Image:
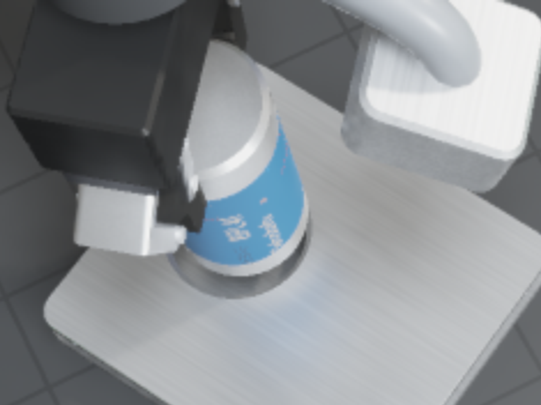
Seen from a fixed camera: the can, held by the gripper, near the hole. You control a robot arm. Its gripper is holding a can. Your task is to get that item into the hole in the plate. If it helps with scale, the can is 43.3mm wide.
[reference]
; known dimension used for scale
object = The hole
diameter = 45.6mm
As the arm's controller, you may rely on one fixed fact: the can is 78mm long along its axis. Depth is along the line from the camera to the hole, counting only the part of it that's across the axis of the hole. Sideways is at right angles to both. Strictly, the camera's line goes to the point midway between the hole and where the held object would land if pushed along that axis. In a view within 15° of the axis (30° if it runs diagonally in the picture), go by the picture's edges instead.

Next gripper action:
Tilt the can's top 2° right and 4° away from the camera, pivoting on its leading end. Shift the can 3.4 mm left and 0.9 mm towards the camera. Then guide it straight in.

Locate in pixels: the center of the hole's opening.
(237, 229)

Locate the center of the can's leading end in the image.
(243, 215)

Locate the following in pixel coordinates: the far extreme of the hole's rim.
(216, 172)

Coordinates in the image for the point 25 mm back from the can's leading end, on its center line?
(228, 183)

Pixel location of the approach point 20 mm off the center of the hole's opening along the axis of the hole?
(226, 201)

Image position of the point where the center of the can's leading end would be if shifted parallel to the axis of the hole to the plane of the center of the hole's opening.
(246, 224)
